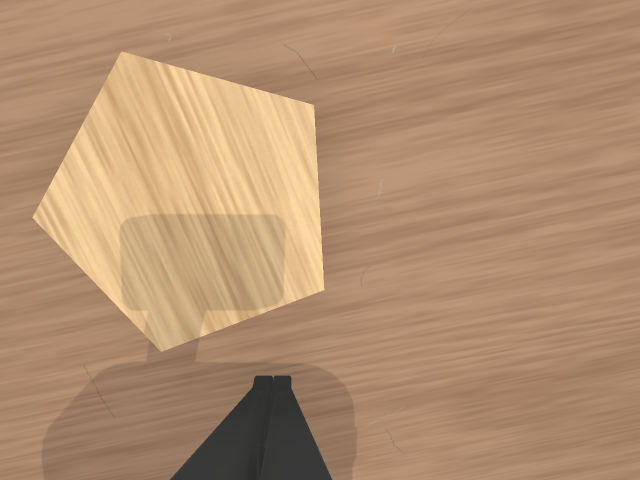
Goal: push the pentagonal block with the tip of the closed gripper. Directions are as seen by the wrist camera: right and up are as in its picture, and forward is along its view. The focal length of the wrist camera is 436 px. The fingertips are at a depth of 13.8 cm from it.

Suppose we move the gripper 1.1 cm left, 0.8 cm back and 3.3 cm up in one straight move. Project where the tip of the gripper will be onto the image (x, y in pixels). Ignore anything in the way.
(232, 290)

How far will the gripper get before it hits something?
About 2.0 cm
